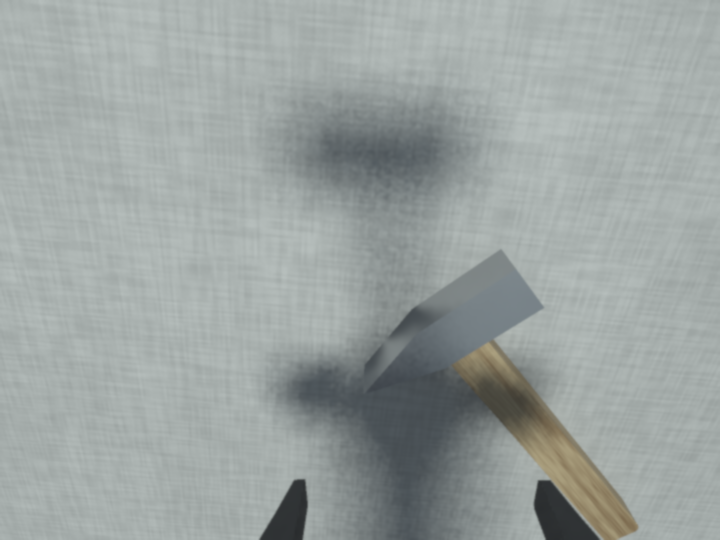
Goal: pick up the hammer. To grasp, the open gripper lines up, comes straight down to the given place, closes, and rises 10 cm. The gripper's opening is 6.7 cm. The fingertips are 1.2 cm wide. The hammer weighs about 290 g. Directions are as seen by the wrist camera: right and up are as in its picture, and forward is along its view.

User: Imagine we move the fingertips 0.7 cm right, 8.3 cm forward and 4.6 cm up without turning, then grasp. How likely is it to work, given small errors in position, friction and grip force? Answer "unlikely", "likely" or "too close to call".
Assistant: unlikely

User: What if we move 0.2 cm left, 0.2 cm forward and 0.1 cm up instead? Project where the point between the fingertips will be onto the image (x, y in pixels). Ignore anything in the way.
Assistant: [413, 487]

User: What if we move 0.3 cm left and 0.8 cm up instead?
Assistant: [410, 464]
